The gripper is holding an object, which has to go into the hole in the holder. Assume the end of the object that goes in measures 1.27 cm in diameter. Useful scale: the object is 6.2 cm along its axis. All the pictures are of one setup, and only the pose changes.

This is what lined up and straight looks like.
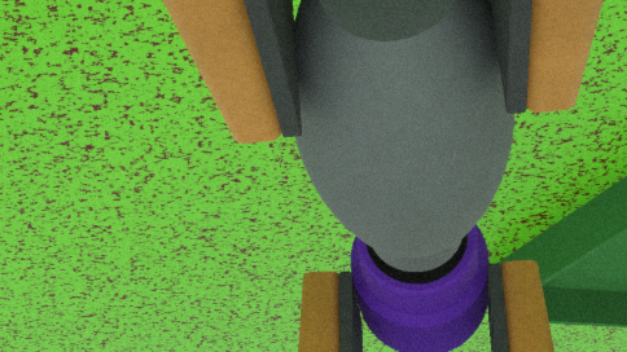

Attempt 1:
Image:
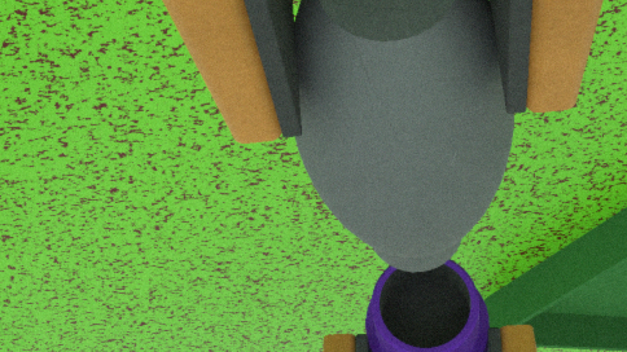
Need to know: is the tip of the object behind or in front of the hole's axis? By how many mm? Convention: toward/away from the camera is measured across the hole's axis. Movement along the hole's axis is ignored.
0.2 mm behind
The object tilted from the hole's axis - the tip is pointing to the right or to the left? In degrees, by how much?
0 deg
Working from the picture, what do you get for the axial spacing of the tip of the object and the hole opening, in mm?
29.9

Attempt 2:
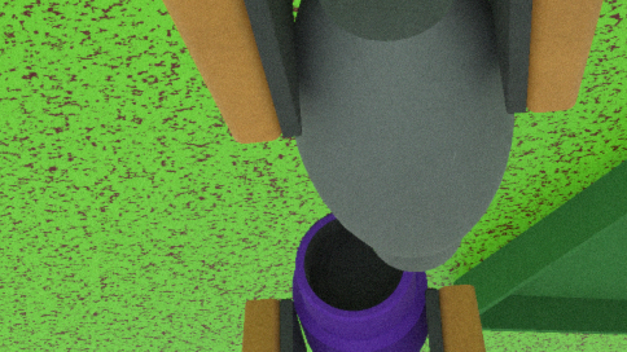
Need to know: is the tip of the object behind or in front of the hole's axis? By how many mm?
0.8 mm behind
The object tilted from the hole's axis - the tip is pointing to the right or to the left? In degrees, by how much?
0 deg
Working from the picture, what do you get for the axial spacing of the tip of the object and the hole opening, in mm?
6.7
